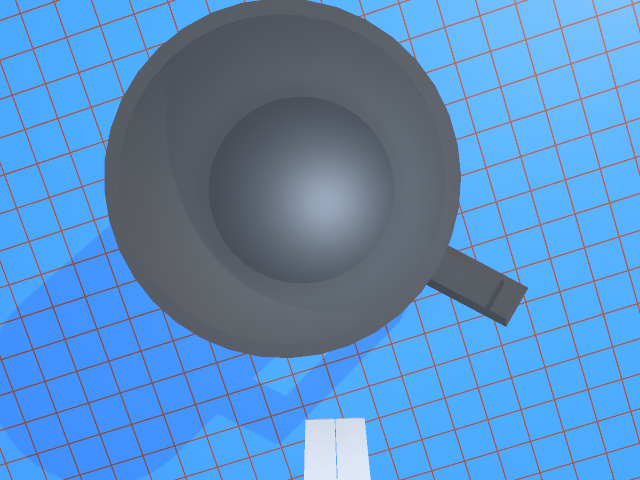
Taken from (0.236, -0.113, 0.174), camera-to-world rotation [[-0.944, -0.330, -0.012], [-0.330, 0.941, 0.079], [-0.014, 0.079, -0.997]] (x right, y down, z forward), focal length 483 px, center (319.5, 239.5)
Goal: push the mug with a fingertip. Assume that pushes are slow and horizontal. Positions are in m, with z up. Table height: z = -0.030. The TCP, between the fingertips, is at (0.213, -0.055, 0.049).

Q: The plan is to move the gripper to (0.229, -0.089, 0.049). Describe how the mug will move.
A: It slides along with almost no turn.

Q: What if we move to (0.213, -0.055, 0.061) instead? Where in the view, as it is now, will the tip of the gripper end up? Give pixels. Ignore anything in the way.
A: (336, 456)
